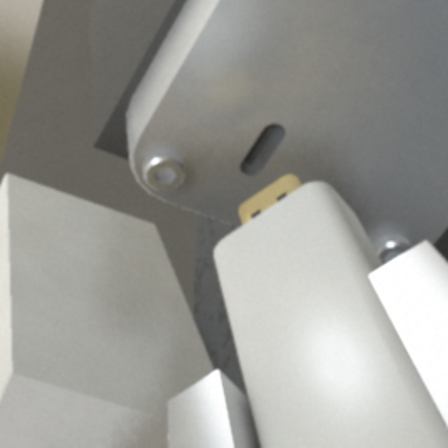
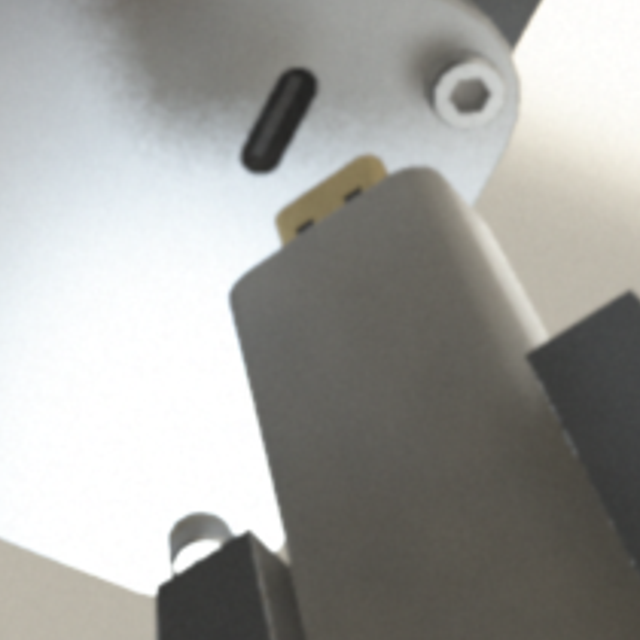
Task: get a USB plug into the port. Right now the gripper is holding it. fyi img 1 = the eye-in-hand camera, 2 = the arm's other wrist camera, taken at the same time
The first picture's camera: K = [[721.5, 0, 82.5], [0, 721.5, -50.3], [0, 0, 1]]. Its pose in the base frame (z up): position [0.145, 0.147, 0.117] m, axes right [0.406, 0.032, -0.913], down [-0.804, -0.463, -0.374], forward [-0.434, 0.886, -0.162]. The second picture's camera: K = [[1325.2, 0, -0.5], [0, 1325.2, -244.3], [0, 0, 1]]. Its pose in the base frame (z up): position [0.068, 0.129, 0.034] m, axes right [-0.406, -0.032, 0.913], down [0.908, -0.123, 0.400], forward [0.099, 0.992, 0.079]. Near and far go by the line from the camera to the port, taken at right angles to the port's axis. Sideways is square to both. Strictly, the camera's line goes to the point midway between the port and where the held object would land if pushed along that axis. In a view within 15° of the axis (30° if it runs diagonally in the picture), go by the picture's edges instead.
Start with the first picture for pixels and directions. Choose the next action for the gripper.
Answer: Tilt the USB plug's back end 6° farther from the camera, pivoting on its tip. Twist it 26° counterclockwise, as seen from its back end. Shift the USB plug 1 mm right and 1 mm farther from the camera. Then push it straight in.
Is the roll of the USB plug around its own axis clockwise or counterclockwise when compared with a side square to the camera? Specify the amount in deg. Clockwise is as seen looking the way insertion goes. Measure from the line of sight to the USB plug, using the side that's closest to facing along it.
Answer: Counterclockwise, 17°
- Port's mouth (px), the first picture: (262, 150)
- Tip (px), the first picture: (268, 195)
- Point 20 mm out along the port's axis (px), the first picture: (305, 272)
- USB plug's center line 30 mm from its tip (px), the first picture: (360, 429)
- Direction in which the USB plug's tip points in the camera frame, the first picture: [0.00, -0.30, 0.95]
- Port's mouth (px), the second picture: (279, 121)
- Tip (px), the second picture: (328, 193)
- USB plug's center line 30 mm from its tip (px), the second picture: (492, 618)
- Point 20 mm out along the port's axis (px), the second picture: (351, 286)
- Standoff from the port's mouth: 9 mm
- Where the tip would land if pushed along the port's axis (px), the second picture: (298, 127)
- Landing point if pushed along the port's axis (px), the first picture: (252, 147)
